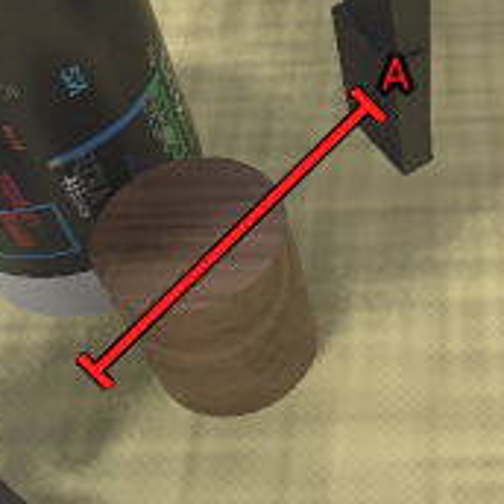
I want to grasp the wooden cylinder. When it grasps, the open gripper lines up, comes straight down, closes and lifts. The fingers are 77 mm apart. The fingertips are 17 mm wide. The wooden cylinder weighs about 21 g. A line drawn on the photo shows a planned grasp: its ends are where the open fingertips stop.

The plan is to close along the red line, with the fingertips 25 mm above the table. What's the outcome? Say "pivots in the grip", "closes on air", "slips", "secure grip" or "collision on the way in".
secure grip
